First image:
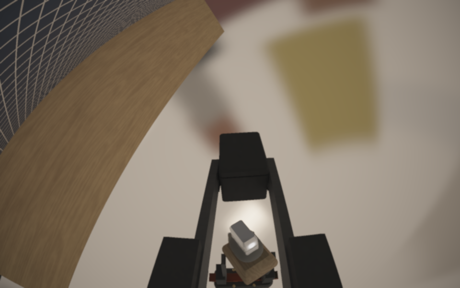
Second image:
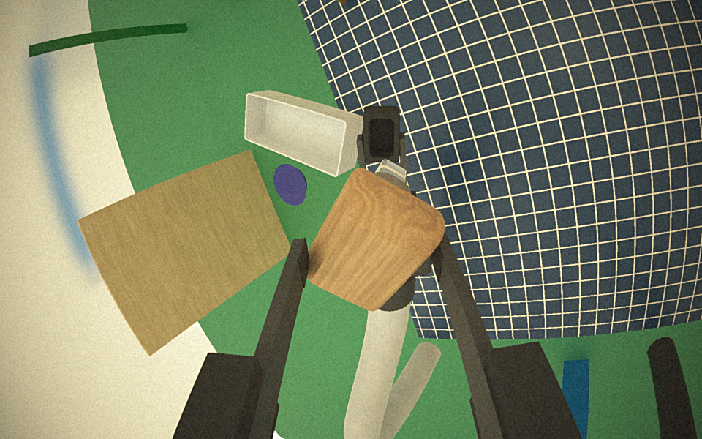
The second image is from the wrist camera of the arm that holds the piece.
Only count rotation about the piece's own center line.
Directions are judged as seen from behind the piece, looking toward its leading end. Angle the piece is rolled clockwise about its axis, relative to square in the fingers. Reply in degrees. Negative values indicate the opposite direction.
29.9
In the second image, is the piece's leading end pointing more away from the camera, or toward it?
Away
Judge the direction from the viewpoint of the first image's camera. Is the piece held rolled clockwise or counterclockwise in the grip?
Counterclockwise
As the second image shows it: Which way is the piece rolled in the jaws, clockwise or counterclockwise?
Clockwise
